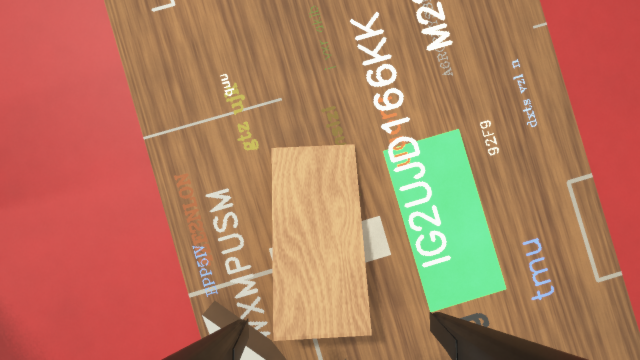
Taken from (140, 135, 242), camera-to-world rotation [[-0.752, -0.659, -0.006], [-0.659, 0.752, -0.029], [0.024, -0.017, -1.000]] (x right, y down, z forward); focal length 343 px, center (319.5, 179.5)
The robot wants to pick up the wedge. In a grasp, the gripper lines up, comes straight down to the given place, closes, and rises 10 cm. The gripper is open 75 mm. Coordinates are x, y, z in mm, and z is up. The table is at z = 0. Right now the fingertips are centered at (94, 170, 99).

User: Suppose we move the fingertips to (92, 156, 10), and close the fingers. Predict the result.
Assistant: A finger hits the wedge on the way in.

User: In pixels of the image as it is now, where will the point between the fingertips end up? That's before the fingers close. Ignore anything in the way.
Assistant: (345, 256)

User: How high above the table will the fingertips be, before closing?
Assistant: 10 mm
